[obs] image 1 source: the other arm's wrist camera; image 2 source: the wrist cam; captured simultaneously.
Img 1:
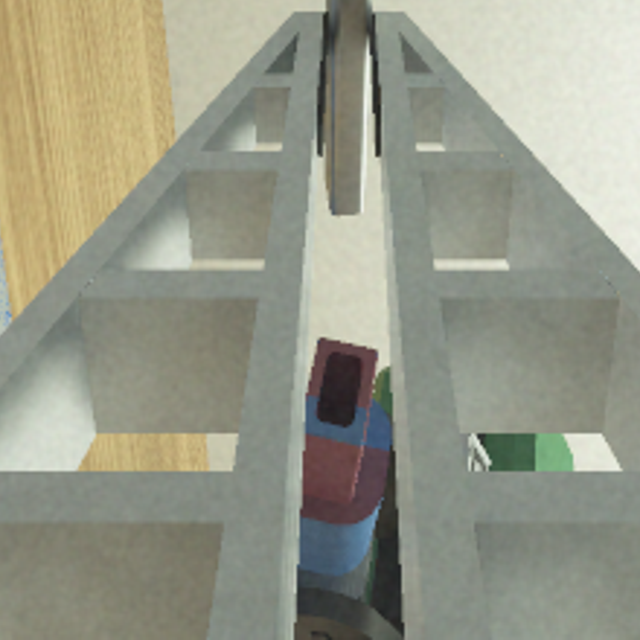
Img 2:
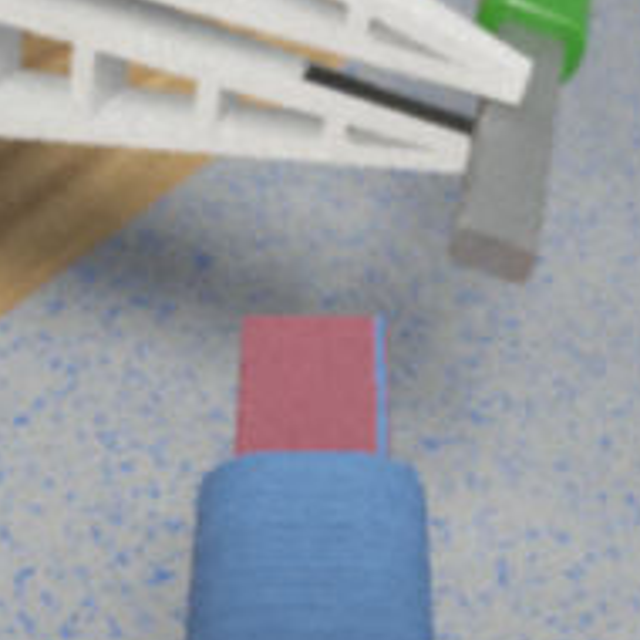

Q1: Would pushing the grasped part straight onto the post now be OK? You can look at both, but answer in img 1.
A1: No. Tilt the grasped part's tail end 4 degrees right and 11 degrees towards the camera, pivoting on its leading end. Twist it 18 degrees clockwise, as seen from its tail end. Shift the grasped part 16 mm away from the camera. Then guide it straight on.
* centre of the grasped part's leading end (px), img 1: (340, 388)
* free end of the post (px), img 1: (343, 191)
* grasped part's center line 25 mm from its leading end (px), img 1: (328, 457)
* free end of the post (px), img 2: (492, 256)
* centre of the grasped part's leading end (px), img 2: (314, 348)
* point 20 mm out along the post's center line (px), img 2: (473, 369)
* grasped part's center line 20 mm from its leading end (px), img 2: (312, 503)
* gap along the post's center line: 23 mm
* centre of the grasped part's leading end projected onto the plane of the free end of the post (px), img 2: (353, 220)
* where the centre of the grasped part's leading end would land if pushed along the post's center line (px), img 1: (343, 277)
